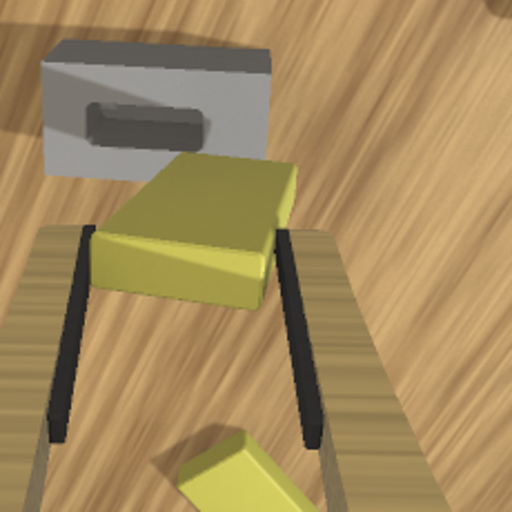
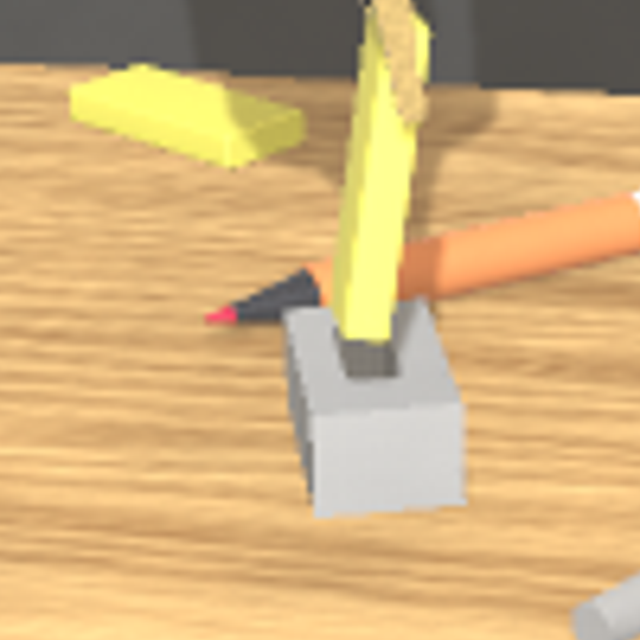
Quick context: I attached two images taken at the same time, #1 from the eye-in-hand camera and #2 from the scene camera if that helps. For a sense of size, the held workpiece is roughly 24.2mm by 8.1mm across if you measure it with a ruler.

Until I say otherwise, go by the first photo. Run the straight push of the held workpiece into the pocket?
No. Swing the held workpiece's back end 9° right and 9° away from the camera, pivoting on its tip. Move the held workpiece 21 mm left. Then slide it straight in.
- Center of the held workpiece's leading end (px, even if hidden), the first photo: (236, 176)
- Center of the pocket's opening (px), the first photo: (144, 127)
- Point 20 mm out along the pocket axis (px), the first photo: (129, 164)
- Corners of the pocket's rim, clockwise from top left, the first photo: (85, 102), (204, 109), (202, 153), (85, 145)
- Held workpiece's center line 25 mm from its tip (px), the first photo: (214, 210)
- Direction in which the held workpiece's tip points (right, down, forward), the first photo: [0.22, -0.13, 0.97]
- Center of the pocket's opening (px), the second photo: (366, 350)
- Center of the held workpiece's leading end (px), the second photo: (357, 323)
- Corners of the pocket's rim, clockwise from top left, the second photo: (330, 325), (385, 321), (403, 376), (346, 381)
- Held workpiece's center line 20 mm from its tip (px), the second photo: (372, 213)
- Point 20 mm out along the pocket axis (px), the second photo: (362, 248)
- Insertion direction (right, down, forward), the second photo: [0.03, 0.97, 0.23]
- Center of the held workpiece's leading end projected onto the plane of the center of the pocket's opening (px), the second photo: (360, 398)
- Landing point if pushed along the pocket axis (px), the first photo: (238, 149)
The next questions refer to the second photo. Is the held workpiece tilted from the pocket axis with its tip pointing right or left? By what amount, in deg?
10° left
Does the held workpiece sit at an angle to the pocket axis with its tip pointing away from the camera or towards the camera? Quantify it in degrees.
8° towards
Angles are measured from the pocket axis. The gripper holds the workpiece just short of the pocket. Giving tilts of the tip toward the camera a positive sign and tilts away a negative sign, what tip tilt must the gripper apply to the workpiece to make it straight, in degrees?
-8°
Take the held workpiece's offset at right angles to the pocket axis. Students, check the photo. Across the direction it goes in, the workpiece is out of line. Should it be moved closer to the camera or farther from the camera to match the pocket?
Farther
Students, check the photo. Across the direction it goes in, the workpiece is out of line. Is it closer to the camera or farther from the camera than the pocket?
Closer
